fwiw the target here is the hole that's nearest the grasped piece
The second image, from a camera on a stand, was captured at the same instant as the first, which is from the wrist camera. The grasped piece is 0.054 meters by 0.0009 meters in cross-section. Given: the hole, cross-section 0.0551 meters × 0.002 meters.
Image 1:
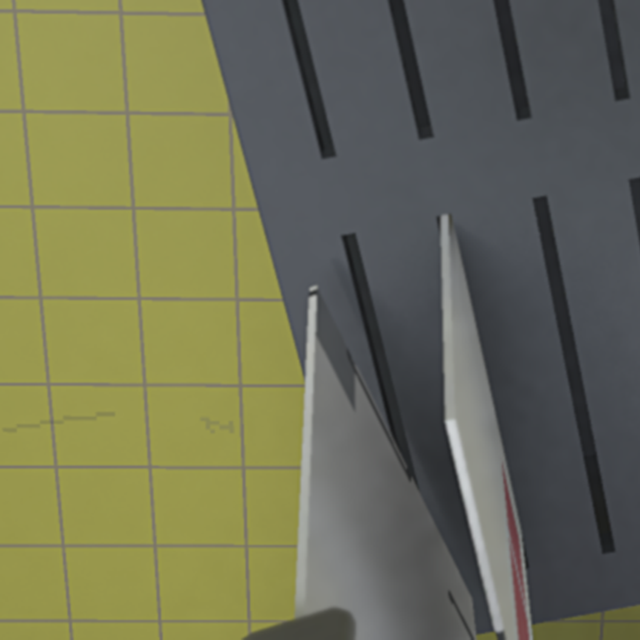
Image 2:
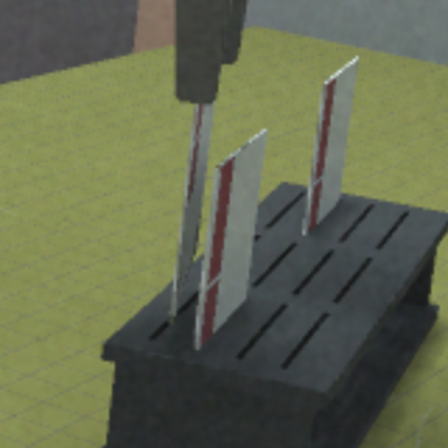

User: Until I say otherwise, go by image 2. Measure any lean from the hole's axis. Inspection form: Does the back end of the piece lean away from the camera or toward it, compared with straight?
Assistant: The back end leans 7° toward the camera.

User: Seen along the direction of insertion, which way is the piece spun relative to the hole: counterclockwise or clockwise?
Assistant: It's spun counterclockwise.

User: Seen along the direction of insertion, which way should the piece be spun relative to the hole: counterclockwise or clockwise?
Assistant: It should be spun clockwise.

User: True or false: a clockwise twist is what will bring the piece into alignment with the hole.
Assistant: True
